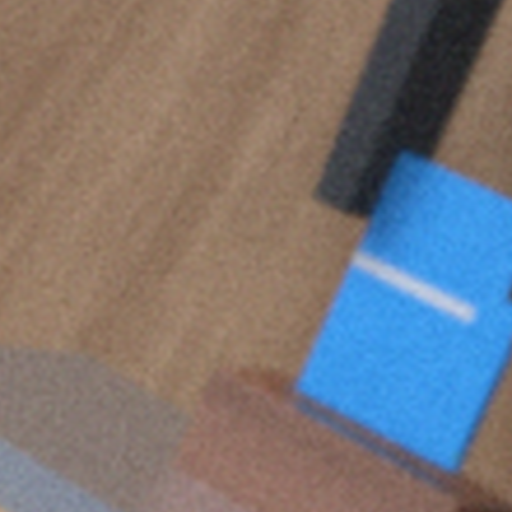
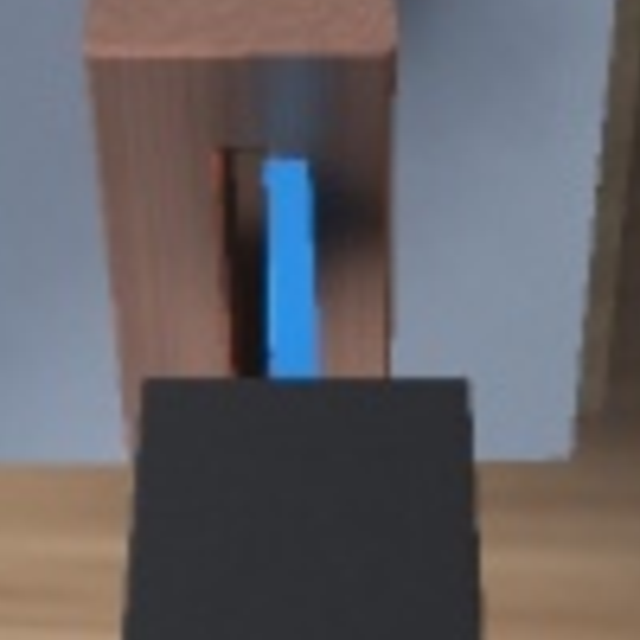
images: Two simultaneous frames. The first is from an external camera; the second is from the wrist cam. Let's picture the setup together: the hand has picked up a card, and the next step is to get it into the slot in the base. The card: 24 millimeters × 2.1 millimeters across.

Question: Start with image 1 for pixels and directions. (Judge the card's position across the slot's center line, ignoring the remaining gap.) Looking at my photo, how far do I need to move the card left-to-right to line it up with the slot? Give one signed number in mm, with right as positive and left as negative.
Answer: -0.9 mm

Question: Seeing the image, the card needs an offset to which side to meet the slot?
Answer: The left

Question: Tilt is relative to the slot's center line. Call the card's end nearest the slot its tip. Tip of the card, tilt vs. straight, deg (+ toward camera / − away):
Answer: 3°

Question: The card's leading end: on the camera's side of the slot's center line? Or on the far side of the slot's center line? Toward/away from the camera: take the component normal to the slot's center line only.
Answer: Far side

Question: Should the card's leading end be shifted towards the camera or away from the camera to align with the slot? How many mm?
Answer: Towards, 1.9 mm
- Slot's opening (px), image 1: (366, 434)
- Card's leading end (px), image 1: (376, 430)
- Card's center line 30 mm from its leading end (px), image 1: (478, 204)
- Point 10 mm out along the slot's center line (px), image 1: (400, 360)
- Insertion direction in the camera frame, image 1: [-0.37, 0.89, 0.25]
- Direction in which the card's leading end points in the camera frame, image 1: [-0.38, 0.90, 0.20]
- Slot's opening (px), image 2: (252, 332)
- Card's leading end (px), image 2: (289, 336)
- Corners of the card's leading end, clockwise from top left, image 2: (266, 158), (307, 157), (308, 491), (273, 492)
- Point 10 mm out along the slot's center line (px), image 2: (248, 462)
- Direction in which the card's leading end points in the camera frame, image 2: [-0.03, -0.77, 0.64]
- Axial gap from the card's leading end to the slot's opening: 0.5 mm
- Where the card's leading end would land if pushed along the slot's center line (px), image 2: (289, 330)
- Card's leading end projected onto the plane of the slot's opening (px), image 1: (374, 434)
